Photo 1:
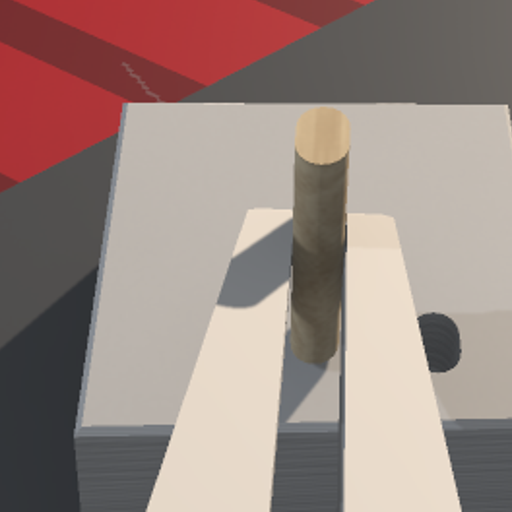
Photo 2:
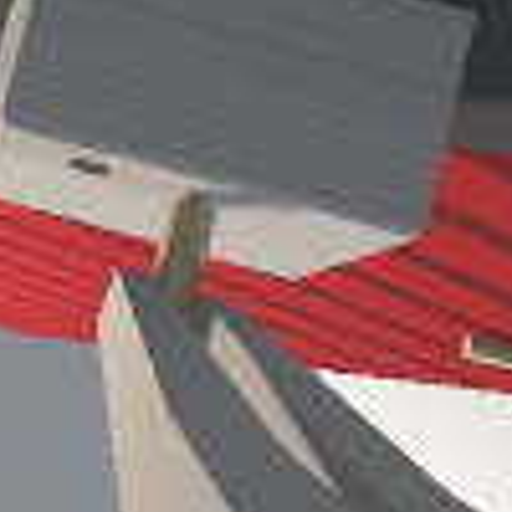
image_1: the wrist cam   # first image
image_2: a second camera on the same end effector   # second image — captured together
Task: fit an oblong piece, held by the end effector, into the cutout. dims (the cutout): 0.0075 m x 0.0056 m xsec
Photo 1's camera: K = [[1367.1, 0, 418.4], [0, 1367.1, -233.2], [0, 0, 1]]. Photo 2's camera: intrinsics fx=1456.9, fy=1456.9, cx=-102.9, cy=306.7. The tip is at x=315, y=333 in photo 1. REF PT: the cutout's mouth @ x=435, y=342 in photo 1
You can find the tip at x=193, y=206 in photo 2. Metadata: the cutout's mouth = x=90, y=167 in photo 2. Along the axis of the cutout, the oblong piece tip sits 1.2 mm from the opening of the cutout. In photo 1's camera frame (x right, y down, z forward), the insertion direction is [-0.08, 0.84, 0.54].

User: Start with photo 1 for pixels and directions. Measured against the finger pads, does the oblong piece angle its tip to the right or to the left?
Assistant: right
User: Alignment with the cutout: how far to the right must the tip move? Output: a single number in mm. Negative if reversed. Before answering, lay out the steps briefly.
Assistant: Tip at x=315, y=333, cutout at x=435, y=342
Gap along the axis ≈ 1.2 mm
Pushed straight in, it lands at x=314, y=340
Its miss has a component of 120.4 px to the left
Scale that way ≈ 8.98 px/mm
Offset = 120.4 / 8.98 = 13.4 mm
Answer: 13.4
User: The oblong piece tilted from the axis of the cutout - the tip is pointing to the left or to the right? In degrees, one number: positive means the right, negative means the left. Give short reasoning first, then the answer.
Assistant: Tip at x=315, y=333
30 mm back along its center line: x=322, y=146
If it were straight, that would be at x=328, y=146
The difference has a component of 5.5 px to the left
At about 10.13 px/mm, that's 5.5 / 10.13 = 0.5 mm
Its tail end leans asin(0.5 / 30) = 1° that way, so its tip points to the right
Answer: 1
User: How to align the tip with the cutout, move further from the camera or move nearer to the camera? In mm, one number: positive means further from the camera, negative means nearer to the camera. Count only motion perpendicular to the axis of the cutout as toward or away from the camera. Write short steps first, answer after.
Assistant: Photo 1: tip at x=315, y=333, cutout at x=435, y=342
Photo 2: tip at x=193, y=206, cutout at x=90, y=167
Let g be the gap along the axis, d the offset away from photo 1's camera, and s the offset to the right in photo 1
s ≈ -13.4 mm
In photo 1 it looks -1.3 mm out along the axis: 0.57 g + 0.82 d + 0.06 s = -1.3
In photo 2 it looks 1.6 mm out along the axis: 0.98 g + 0.21 d - 0.06 s = 1.6
Solving: g = 1.1 mm, d = -1.4 mm
Answer: 1.4
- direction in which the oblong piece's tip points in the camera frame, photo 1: [-0.06, 0.84, 0.54]
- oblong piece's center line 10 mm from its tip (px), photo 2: x=175, y=285
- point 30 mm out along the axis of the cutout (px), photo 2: x=28, y=405
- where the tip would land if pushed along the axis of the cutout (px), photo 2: x=195, y=197
